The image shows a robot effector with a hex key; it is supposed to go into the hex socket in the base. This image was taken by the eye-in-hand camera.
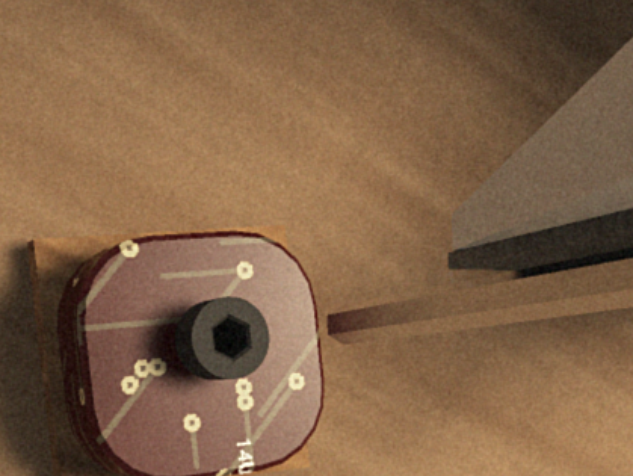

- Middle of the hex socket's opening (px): (231, 337)
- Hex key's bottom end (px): (342, 324)
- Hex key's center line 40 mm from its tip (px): (607, 281)
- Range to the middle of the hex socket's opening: 13.5 cm
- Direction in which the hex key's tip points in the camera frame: [-0.42, 0.00, 0.91]
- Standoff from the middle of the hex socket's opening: 19.1 mm
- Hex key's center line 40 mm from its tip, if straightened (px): (616, 289)
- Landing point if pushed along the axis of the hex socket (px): (262, 335)
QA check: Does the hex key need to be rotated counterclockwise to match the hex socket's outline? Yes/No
Yes
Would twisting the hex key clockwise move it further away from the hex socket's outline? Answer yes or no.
Yes
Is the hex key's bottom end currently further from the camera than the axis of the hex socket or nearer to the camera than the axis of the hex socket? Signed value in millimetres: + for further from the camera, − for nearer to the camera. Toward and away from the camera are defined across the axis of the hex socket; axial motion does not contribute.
3.5
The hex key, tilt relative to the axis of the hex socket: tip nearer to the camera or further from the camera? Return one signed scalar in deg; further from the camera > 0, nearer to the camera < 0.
1
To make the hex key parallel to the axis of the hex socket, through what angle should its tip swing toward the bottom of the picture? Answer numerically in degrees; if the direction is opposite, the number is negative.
-1
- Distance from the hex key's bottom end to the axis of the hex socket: 3.5 mm
